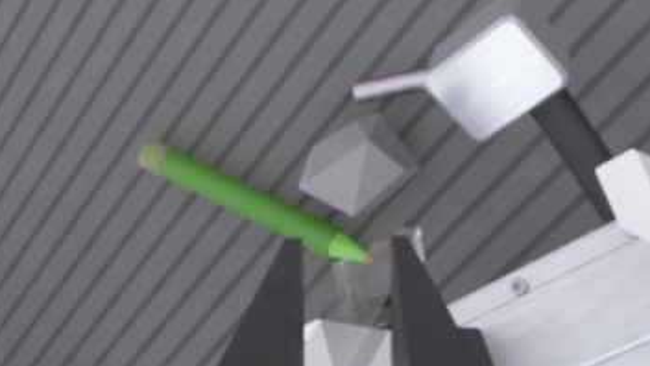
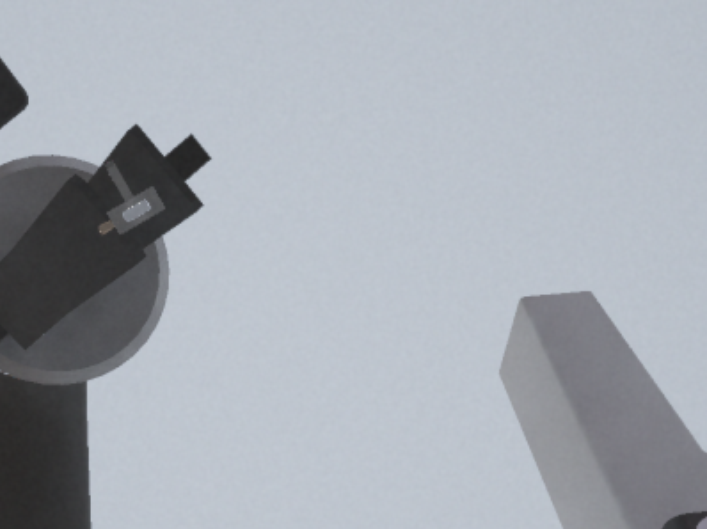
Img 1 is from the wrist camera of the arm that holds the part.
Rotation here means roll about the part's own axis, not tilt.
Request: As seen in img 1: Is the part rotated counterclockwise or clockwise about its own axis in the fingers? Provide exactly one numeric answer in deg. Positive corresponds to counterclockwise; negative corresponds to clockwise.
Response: 10.3
